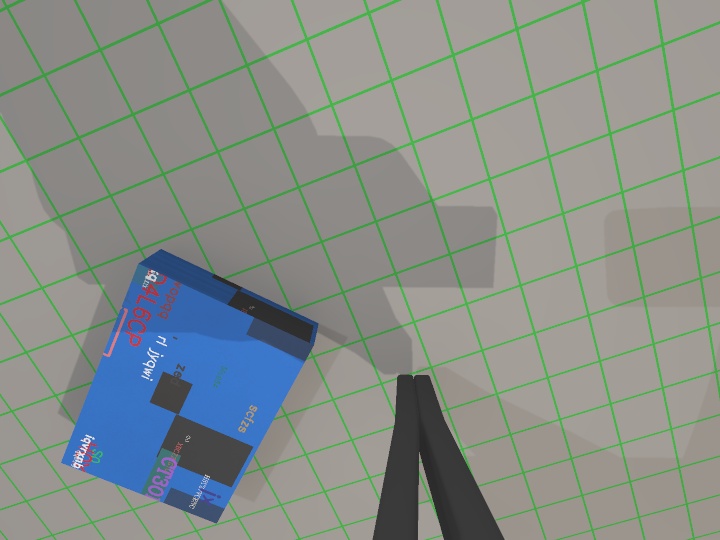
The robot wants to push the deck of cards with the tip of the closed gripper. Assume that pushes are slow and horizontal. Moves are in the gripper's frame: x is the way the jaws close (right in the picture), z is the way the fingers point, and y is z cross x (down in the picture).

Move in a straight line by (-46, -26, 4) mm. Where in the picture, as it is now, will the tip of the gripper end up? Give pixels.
(277, 321)

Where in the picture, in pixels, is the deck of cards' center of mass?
(190, 392)

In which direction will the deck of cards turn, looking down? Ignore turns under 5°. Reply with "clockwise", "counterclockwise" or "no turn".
counterclockwise
